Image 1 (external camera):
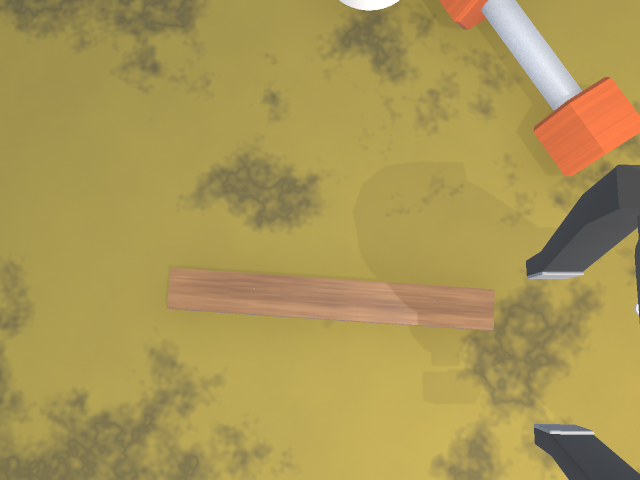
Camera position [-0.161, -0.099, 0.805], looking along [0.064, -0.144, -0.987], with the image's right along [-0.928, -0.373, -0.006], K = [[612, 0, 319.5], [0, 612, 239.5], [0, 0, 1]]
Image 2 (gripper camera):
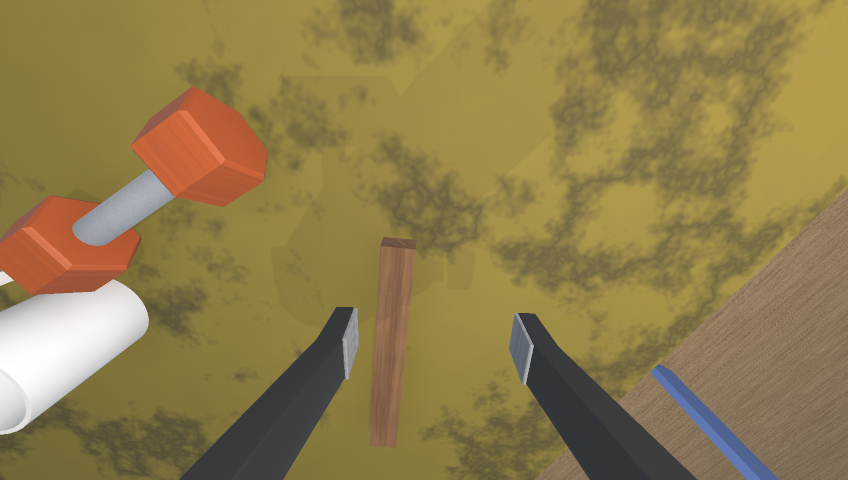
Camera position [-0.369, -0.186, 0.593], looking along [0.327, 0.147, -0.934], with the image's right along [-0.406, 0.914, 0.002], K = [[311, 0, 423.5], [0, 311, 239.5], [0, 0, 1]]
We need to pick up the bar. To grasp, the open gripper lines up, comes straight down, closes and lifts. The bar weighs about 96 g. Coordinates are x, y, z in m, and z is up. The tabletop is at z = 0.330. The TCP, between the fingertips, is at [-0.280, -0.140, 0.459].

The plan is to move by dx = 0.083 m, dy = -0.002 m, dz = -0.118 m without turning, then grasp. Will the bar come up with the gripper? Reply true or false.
true

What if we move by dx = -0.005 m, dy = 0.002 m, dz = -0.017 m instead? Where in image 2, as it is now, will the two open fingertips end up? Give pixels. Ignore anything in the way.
[371, 301] and [511, 306]

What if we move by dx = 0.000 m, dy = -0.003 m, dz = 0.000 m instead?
[352, 324] and [506, 329]

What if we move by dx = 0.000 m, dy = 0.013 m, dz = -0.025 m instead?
[387, 307] and [519, 311]

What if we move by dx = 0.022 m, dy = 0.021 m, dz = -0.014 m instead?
[384, 352] and [518, 356]

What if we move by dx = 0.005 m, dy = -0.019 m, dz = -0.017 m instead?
[329, 302] and [470, 306]

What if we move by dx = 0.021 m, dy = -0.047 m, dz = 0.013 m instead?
[243, 343] and [410, 349]

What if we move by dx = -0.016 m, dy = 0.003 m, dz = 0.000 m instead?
[374, 303] and [532, 308]

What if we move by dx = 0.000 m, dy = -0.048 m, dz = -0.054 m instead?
[304, 249] and [425, 254]
